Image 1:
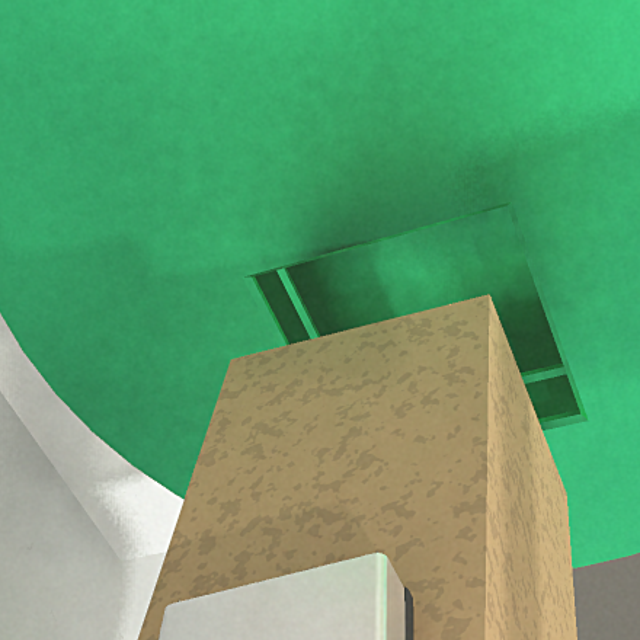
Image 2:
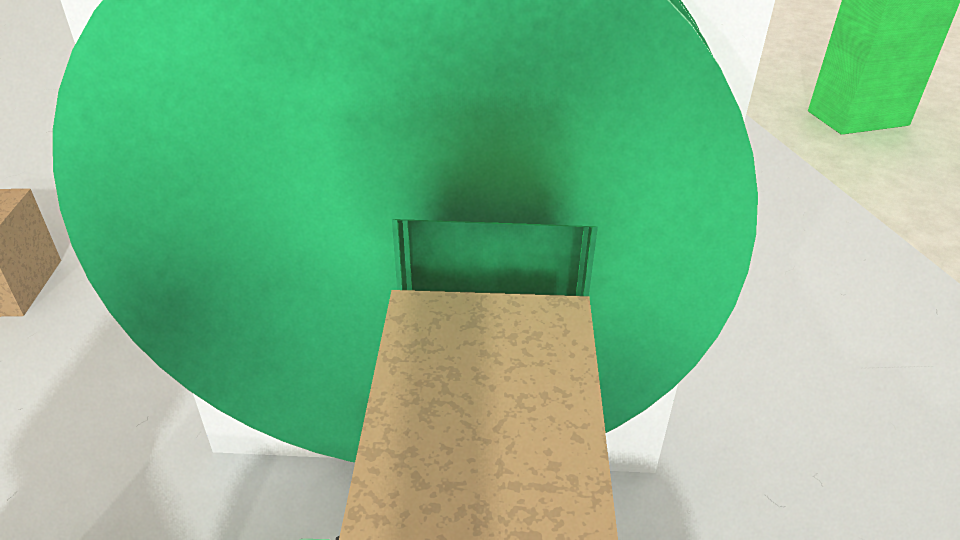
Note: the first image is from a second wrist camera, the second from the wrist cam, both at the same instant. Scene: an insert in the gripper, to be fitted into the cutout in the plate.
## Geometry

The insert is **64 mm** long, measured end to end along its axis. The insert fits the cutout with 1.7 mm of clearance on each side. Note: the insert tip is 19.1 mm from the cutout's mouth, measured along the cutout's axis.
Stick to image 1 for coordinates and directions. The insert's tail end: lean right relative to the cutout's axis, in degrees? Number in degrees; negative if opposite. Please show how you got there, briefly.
Tip at [403, 428]
20 mm back along its center line: [392, 526]
If it were straight, that would be at [393, 525]
The difference has a component of 1.0 px left
At about 7.26 px/mm, that's 1.0 / 7.26 = 0.1 mm
Its tail end leans asin(0.1 / 20) = 0° that way
So: 0
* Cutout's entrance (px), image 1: [420, 351]
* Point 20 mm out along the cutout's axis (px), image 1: [413, 430]
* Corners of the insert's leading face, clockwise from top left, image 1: [231, 359], [489, 294], [566, 494], [332, 539]
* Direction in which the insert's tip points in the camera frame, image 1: [0.09, -0.56, 0.82]
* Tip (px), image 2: [488, 362]
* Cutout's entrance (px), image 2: [492, 301]
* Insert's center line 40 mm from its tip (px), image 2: [481, 525]
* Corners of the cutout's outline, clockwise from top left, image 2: [396, 222], [592, 229], [575, 369], [406, 362]
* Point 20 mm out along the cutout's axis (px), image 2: [488, 360]
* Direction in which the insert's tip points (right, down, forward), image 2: [0.04, -0.62, 0.78]
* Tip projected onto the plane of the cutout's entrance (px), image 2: [491, 306]
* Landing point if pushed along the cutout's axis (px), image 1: [411, 352]
